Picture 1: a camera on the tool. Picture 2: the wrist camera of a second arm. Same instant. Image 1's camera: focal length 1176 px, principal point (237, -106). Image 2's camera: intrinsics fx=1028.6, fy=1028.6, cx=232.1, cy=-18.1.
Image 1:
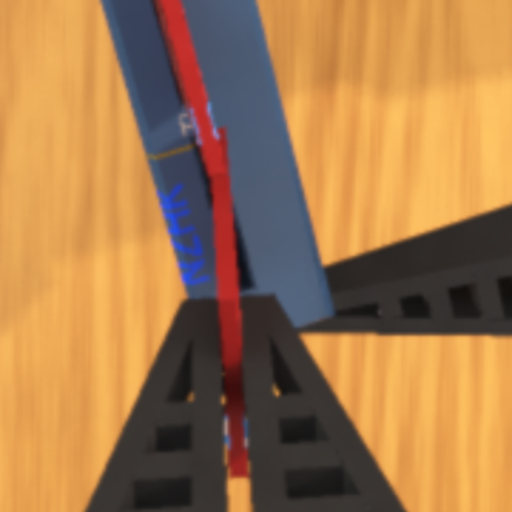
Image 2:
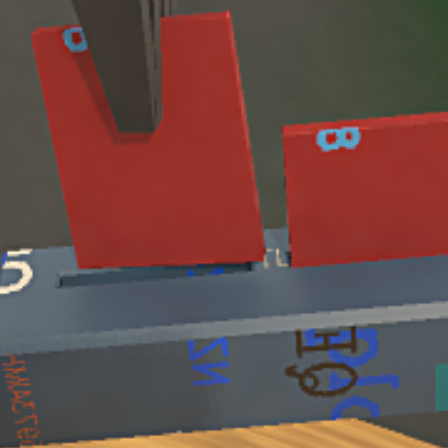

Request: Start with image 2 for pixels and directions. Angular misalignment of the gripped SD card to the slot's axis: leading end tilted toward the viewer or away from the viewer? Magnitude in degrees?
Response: 9 deg toward
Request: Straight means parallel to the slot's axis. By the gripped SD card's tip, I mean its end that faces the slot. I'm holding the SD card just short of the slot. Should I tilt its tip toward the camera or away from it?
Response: Away from the camera.
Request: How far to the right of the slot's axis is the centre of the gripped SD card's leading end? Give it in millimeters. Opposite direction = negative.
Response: 2.2
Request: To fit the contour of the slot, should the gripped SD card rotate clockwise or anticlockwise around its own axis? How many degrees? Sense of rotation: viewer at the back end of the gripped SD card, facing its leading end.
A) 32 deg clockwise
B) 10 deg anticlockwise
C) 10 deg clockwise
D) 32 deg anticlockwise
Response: B
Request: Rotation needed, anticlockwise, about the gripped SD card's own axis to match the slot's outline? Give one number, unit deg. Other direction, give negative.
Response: 10
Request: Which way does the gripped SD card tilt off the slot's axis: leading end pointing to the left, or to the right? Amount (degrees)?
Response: 2 deg right
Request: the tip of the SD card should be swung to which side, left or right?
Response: left
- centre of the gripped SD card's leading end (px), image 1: (222, 206)
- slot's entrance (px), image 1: (224, 216)
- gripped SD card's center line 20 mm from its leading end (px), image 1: (228, 312)
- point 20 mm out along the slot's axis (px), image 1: (254, 307)
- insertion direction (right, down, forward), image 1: [-0.18, -0.26, 0.95]
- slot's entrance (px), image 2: (155, 271)
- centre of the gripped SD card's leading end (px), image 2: (171, 261)
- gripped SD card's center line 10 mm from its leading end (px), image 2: (159, 190)
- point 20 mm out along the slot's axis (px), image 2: (136, 137)
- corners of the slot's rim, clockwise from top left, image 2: (60, 273), (250, 256), (251, 269), (58, 285)
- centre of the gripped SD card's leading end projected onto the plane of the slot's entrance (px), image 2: (172, 269)
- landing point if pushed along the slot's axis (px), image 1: (220, 201)
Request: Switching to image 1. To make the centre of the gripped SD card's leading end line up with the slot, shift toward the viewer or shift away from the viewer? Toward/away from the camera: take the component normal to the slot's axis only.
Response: away
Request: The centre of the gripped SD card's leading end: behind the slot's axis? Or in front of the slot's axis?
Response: in front
